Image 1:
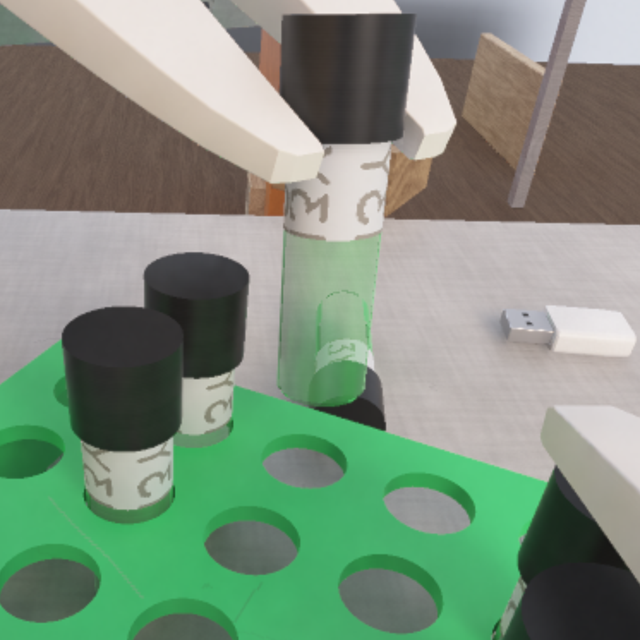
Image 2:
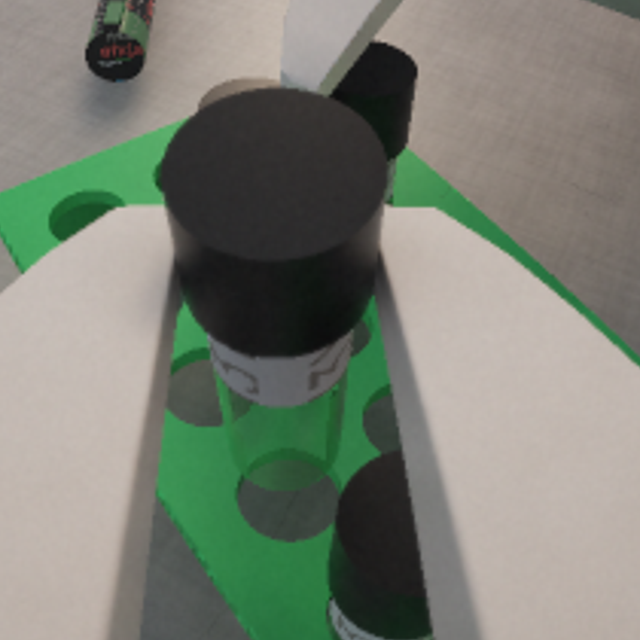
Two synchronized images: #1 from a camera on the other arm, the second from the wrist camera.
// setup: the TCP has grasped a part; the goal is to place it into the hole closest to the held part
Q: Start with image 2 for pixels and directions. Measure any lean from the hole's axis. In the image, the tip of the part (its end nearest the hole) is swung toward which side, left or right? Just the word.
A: right

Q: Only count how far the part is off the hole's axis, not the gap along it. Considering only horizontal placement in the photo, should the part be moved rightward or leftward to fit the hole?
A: It should be moved rightward.

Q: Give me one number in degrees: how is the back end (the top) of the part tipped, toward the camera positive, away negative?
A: +9°

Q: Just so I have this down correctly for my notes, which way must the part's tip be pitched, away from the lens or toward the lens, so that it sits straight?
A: Toward

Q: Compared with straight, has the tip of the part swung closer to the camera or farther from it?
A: farther
